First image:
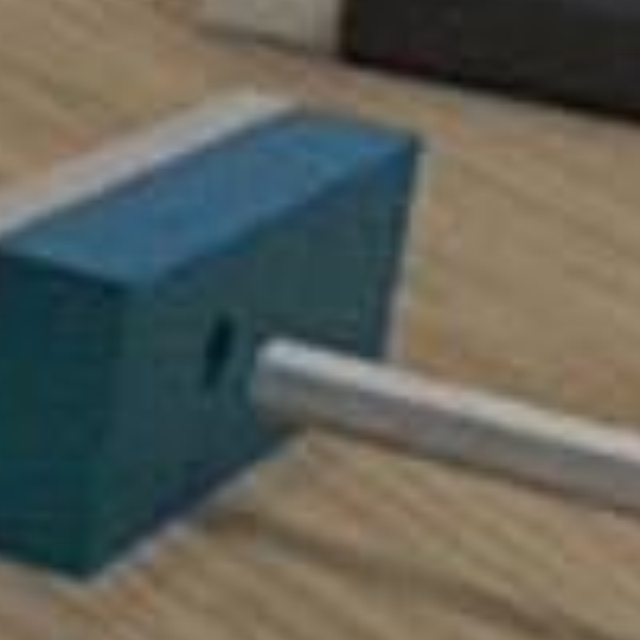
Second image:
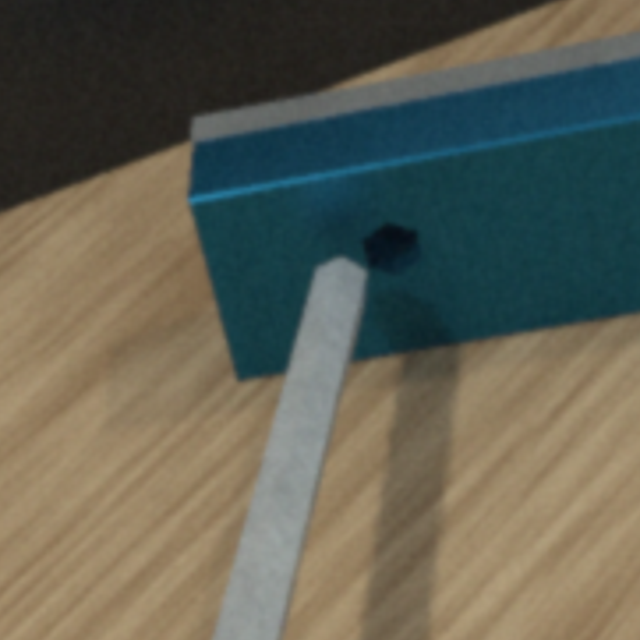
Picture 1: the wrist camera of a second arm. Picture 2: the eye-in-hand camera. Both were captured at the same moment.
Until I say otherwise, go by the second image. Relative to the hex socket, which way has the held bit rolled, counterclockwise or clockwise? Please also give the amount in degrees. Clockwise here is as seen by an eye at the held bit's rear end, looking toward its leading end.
Clockwise, 12°
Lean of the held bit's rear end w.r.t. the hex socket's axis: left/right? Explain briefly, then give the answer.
Leading end at (342, 280)
30 mm back along its center line: (289, 481)
If it were straight, that would be at (344, 488)
The difference has a component of 55.1 px left
At about 12.98 px/mm, that's 55.1 / 12.98 = 4.2 mm
Its rear end leans asin(4.2 / 30) = 8° that way, so its leading end points right
=> Left
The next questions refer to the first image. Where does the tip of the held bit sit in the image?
(264, 376)
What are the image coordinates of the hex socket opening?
(216, 354)
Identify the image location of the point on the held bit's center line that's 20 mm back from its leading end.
(546, 453)
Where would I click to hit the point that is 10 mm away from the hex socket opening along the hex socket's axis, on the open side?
(356, 392)
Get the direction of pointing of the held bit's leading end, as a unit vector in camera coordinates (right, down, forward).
[-0.82, -0.29, 0.50]
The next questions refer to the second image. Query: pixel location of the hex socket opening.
(392, 249)
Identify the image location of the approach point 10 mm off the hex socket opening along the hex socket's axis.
(395, 310)
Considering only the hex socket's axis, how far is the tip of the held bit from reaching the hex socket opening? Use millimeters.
5.1 mm
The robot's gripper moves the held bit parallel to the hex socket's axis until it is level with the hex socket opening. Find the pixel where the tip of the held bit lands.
(341, 250)
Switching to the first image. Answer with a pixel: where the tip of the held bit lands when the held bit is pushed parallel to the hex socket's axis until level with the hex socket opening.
(192, 357)
